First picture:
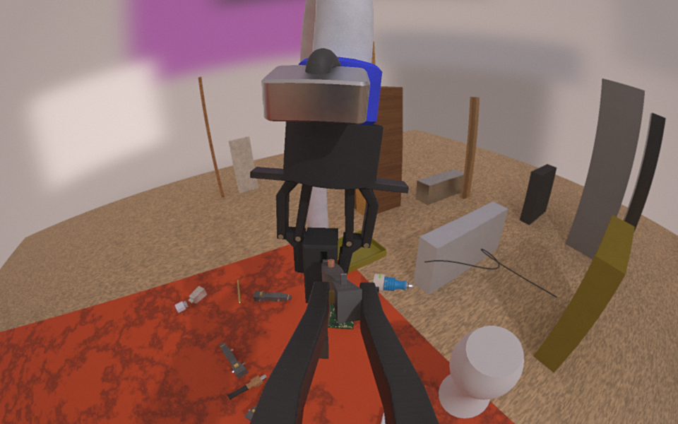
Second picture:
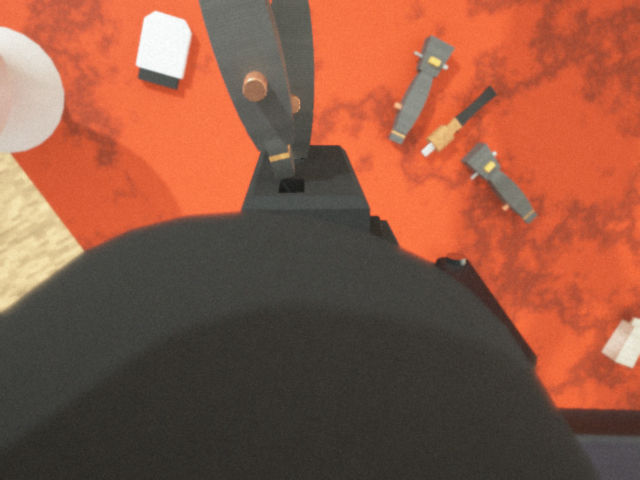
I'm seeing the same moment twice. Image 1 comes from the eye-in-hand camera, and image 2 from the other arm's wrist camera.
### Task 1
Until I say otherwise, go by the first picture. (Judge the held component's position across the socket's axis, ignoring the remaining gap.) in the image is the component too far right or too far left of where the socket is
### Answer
too far right
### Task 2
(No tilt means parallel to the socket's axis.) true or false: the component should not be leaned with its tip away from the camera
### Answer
true
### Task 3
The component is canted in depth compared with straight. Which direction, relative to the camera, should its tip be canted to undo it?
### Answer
Toward the camera
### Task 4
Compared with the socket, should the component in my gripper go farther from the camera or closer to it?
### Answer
It should go closer to the camera.
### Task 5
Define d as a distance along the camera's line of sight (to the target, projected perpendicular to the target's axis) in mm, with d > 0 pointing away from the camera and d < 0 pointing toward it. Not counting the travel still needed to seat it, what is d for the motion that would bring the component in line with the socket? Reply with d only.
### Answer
-5.0
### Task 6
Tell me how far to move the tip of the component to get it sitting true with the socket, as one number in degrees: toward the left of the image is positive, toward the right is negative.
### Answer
-12°
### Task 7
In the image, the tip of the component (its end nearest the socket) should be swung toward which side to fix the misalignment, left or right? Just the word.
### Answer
right
